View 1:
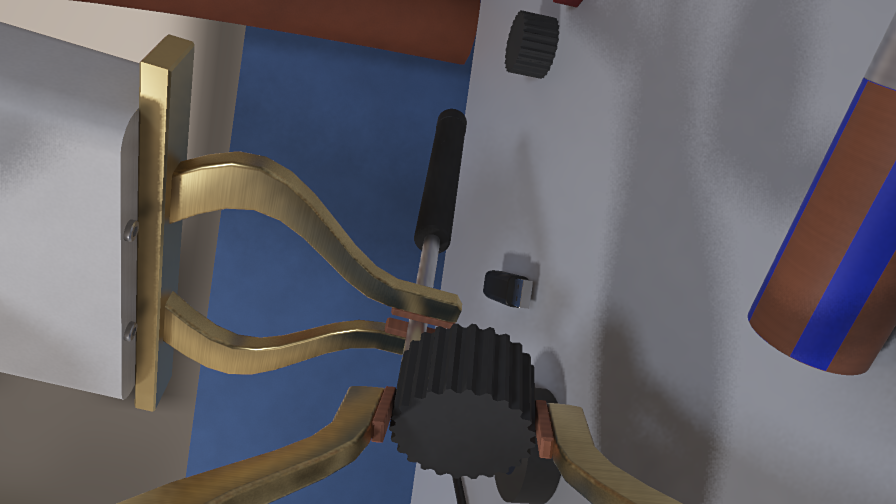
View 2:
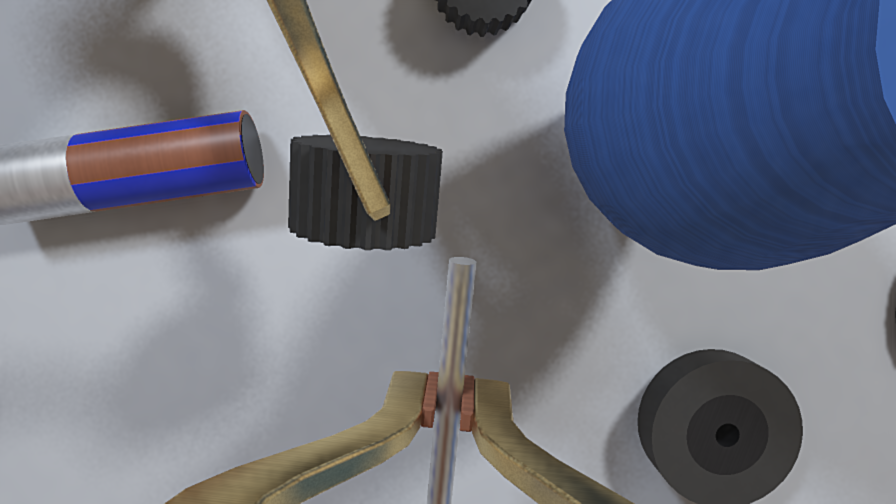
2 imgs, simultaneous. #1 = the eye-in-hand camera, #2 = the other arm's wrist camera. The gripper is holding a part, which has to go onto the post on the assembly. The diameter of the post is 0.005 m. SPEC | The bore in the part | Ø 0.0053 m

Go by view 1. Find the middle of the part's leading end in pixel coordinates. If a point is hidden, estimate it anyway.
(467, 370)
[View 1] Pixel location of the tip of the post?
(403, 409)
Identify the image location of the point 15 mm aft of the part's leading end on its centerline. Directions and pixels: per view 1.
(462, 429)
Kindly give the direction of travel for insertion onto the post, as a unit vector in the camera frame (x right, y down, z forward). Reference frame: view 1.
[0.08, -0.62, 0.78]
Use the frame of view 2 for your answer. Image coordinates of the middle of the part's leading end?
(362, 230)
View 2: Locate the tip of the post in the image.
(462, 260)
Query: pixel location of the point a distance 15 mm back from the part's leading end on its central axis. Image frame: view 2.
(367, 154)
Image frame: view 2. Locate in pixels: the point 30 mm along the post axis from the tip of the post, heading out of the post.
(479, 92)
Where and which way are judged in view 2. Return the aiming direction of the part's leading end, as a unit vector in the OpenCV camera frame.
[-0.09, 0.96, 0.26]
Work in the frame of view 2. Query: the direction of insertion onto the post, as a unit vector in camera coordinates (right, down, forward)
[-0.09, 0.96, 0.26]
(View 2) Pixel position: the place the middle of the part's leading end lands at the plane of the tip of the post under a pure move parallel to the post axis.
(362, 238)
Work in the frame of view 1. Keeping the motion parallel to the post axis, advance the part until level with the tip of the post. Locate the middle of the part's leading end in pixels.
(467, 365)
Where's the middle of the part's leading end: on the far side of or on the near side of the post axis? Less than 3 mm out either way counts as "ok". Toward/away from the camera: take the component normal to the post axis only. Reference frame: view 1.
Near side
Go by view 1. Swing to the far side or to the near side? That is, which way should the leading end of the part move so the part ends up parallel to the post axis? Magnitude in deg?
0°
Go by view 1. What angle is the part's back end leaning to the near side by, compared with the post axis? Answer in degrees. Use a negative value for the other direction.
0
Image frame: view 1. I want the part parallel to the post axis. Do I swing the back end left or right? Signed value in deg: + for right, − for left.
0
